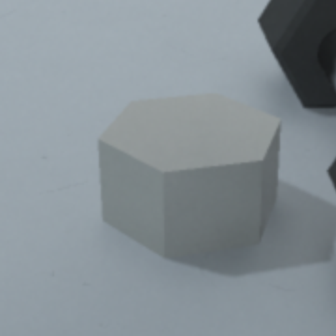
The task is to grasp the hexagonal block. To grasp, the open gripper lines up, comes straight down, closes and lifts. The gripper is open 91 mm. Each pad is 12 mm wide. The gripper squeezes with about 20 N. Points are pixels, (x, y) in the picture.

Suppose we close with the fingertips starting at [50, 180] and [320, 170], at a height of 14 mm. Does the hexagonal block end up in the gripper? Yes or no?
Yes
